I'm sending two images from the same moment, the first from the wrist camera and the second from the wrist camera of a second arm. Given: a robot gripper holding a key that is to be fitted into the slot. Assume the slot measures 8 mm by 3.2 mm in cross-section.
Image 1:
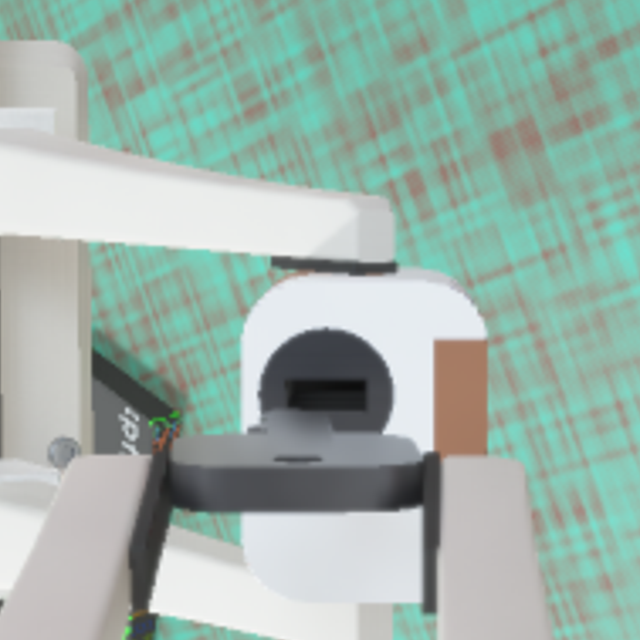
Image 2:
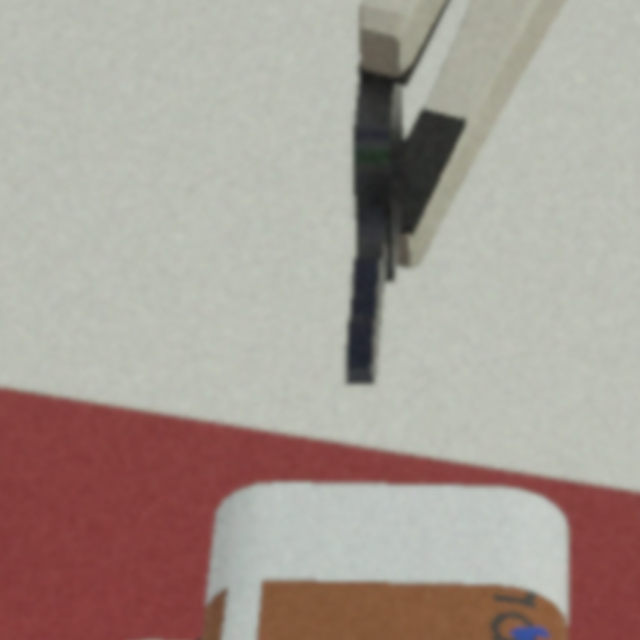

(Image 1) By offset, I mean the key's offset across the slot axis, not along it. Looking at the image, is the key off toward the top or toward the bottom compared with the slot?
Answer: It's off toward the bottom of the image.

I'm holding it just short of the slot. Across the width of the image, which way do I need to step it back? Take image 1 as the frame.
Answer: To the right.

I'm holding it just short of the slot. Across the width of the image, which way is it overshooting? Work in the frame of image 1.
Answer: To the left.

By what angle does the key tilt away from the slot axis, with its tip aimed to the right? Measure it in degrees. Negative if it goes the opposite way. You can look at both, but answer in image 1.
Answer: -4

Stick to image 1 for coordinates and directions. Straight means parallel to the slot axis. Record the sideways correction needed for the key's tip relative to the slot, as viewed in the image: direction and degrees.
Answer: Right, 4°
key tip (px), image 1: (285, 424)
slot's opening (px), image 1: (326, 395)
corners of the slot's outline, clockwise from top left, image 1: (285, 378), (367, 378), (367, 411), (285, 411)
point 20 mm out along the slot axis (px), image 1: (320, 418)
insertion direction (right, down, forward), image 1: [0.02, -0.12, 0.99]
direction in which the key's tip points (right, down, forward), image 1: [-0.05, -0.13, 0.99]
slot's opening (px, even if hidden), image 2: (340, 539)
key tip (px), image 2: (358, 377)
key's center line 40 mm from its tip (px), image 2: (385, 103)
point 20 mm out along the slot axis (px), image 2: (352, 372)
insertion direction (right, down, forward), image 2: [-0.03, 0.83, -0.55]
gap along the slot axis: 16.6 mm
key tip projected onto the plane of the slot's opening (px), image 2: (348, 518)
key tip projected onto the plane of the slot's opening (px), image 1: (292, 404)
